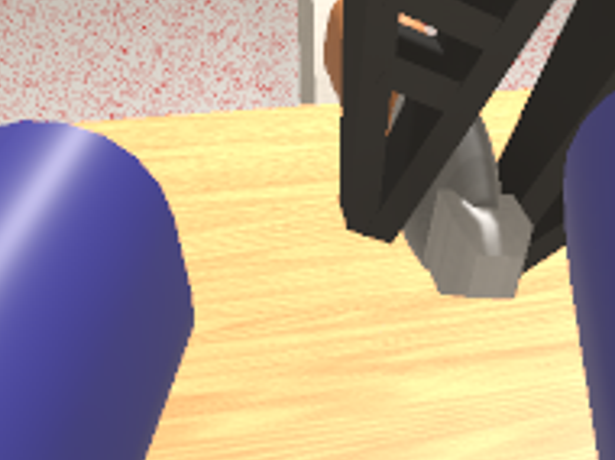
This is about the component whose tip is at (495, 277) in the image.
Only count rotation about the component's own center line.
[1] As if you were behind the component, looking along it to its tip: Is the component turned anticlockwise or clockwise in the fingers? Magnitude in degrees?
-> 15.8° clockwise
